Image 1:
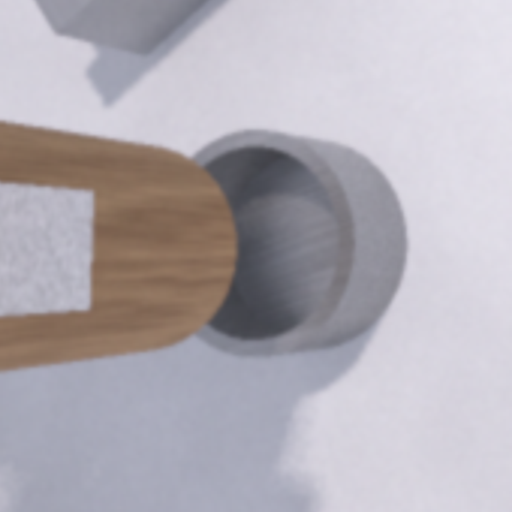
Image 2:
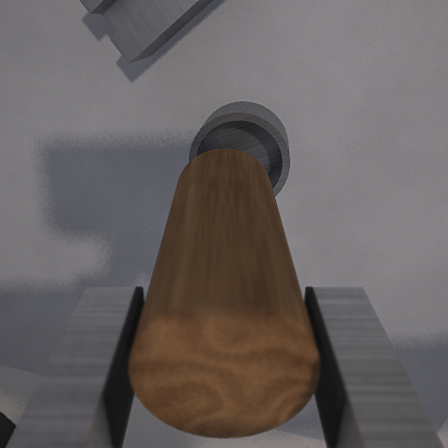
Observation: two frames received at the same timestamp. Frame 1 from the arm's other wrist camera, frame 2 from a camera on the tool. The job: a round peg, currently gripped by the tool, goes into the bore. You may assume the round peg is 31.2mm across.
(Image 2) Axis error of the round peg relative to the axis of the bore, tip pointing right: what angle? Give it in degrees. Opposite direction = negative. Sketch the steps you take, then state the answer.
Tip at (224, 195)
50 mm back along its center line: (224, 283)
If it were straight, that would be at (198, 282)
The difference has a component of 24.6 px right
At about 4.56 px/mm, that's 24.6 / 4.56 = 5.4 mm
Its back end leans asin(5.4 / 50) = 6° that way, so its tip points left
Final answer: -6
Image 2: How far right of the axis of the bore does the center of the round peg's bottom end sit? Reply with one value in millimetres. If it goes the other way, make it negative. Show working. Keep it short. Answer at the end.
Tip at (224, 195), bore at (238, 164)
Gap along the axis ≈ 28.6 mm
Pushed straight in, it lands at (232, 166)
Its miss has a component of 5.6 px left
Scale that way ≈ 2.61 px/mm
Offset = 5.6 / 2.61 = 2.1 mm
Final answer: -2.1
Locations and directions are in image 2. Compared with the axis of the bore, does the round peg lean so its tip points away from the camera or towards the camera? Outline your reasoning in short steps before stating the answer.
Tip at (224, 195)
50 mm back along its center line: (224, 283)
If it were straight, that would be at (198, 282)
The difference has a component of 5.0 px towards the camera
At about 3.75 px/mm, that's 5.0 / 3.75 = 1.3 mm
Its back end leans asin(1.3 / 50) = 1° that way, so its tip points away from the camera
Final answer: Away
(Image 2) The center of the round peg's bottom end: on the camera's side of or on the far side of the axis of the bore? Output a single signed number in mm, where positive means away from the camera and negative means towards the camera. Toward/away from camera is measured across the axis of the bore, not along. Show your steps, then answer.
Image 2: tip at (224, 195), bore at (238, 164)
Image 1: tip at (141, 247), bore at (252, 242)
Let g be the gap along the axis, d the offset away from image 2's camera, and s the offset to the right in image 2
s ≈ -2.1 mm
In image 2 it looks 10.8 mm out along the axis: 0.32 g + 0.95 d + 0.02 s = 10.8
In image 1 it looks 16.5 mm out along the axis: 0.5 g + 0.21 d - 0.84 s = 16.5
Solving: g = 28.7 mm, d = 1.7 mm
Final answer: 1.7
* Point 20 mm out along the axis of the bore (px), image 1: (187, 241)
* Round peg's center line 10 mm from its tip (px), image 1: (108, 247)
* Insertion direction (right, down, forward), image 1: [0.37, 0.05, 0.93]
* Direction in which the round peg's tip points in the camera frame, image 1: [0.27, 0.05, 0.96]
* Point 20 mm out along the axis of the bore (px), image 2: (234, 182)
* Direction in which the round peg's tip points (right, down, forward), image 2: [0.01, -0.46, 0.89]
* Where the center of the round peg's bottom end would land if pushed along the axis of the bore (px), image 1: (239, 249)
